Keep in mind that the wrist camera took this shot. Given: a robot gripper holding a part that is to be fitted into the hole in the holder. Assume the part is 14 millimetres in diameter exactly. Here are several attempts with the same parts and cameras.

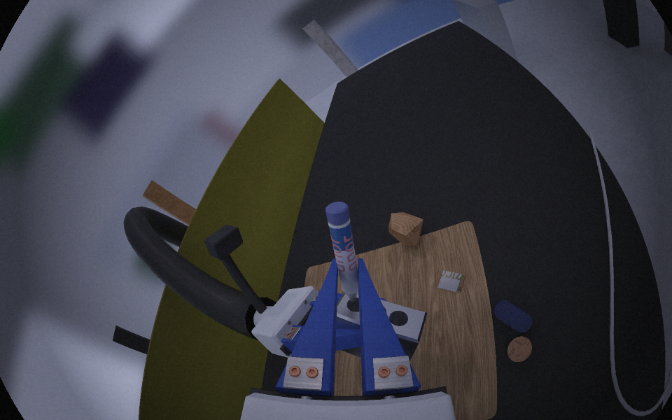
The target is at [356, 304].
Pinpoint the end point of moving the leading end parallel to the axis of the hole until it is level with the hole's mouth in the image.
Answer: [353, 304]

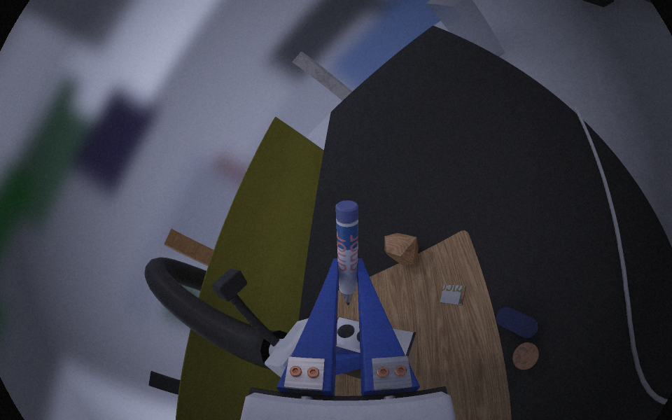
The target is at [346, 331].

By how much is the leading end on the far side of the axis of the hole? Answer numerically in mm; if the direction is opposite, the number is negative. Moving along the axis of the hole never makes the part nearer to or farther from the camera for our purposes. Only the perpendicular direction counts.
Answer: 6

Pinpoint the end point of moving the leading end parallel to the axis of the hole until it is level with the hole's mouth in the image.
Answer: [353, 323]
